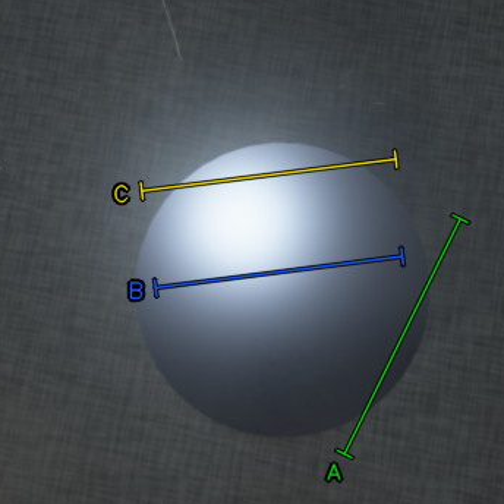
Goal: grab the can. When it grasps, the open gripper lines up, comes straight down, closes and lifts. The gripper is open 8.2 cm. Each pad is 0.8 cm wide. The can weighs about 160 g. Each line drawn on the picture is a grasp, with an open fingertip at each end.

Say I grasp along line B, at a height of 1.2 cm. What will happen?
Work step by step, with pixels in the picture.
Open fingertips: [155, 287] and [402, 256]
Way in: a finger hits the can at [138, 269].
Answer: A finger hits the can on the way in.
